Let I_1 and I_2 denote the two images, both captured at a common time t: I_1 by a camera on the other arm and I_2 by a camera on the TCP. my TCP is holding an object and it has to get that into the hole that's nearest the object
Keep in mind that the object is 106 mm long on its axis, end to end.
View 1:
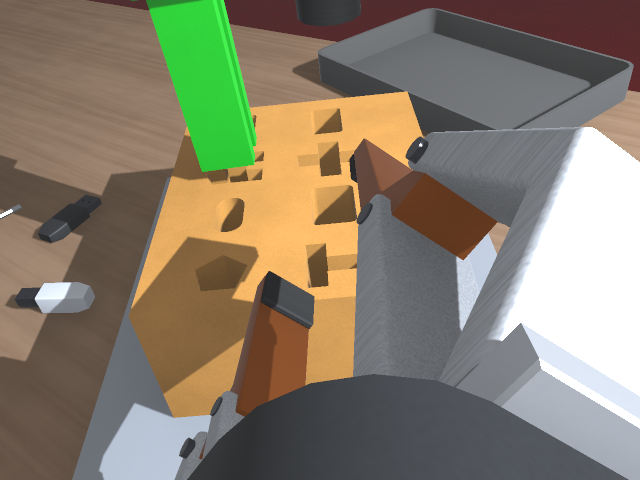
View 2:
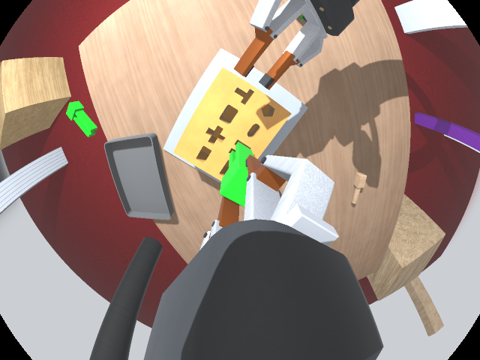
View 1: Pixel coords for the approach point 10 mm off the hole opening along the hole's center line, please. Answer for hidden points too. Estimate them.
(232, 148)

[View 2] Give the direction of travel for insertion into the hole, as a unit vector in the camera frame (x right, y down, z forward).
[0.02, -0.45, 0.89]

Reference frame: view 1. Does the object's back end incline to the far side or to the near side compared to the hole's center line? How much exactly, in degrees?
Near side, 0.7°

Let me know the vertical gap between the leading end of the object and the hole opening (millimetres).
7.2 mm

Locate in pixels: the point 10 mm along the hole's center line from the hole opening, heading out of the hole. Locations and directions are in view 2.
(239, 152)

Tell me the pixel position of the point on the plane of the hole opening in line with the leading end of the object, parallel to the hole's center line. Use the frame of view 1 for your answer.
(233, 168)

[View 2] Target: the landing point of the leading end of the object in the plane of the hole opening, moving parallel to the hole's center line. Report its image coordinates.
(240, 150)

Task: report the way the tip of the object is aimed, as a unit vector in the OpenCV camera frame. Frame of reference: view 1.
[0.14, 0.75, 0.65]

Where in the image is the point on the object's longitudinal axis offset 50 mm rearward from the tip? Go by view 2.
(242, 165)

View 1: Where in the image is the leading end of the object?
(230, 154)

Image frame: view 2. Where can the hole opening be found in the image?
(239, 150)

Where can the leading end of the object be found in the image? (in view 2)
(240, 152)

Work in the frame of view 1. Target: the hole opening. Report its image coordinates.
(236, 167)

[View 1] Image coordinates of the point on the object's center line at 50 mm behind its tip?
(199, 44)
